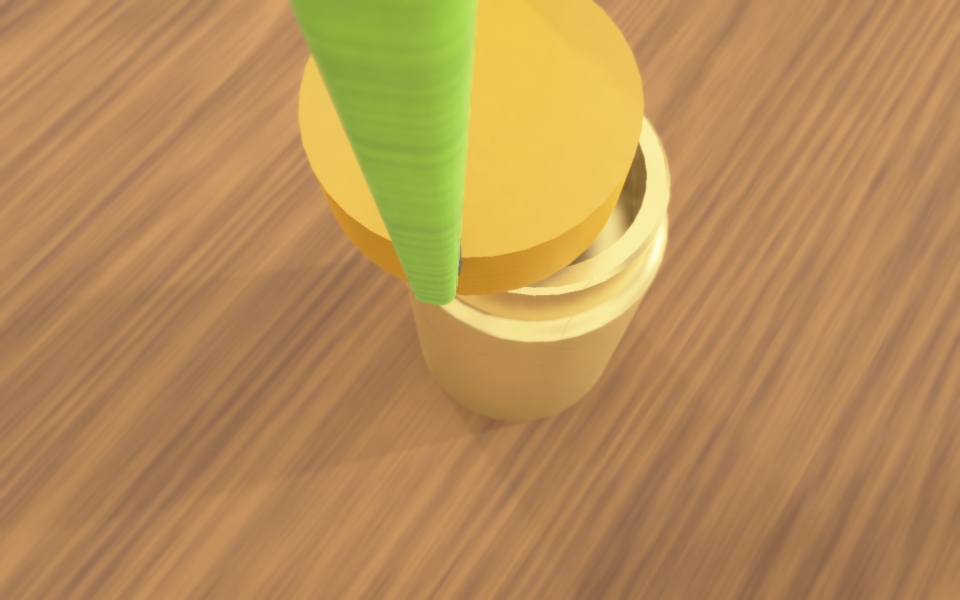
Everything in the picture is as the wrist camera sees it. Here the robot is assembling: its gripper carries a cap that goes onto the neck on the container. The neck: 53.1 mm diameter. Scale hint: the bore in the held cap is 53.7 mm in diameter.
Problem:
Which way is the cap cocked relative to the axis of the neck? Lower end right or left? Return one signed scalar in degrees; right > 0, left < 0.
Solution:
0
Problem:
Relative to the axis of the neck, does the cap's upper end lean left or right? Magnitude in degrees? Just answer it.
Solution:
0°
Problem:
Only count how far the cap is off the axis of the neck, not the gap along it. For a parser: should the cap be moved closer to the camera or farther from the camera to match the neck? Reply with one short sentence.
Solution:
It should be moved closer to the camera.
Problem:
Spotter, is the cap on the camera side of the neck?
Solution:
No
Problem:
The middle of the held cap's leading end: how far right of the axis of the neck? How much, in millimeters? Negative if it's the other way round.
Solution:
-12.6
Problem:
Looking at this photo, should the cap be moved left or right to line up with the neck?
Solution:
It should be moved right.
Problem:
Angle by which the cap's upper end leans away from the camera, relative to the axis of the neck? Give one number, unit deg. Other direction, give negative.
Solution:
-4
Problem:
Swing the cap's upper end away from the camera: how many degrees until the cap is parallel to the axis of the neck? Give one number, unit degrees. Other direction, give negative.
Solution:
4
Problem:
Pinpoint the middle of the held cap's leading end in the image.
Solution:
(473, 153)
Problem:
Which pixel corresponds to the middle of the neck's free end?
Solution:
(536, 169)
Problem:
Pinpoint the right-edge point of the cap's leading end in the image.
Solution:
(623, 160)
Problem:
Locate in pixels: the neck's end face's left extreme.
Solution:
(408, 162)
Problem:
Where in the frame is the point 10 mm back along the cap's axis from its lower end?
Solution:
(471, 125)
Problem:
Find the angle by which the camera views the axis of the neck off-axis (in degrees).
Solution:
33
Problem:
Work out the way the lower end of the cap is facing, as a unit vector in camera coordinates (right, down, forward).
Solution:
[0.01, 0.31, 0.95]
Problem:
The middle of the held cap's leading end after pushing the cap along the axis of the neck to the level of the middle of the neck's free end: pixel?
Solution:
(473, 162)
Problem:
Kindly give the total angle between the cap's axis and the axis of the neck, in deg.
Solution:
4
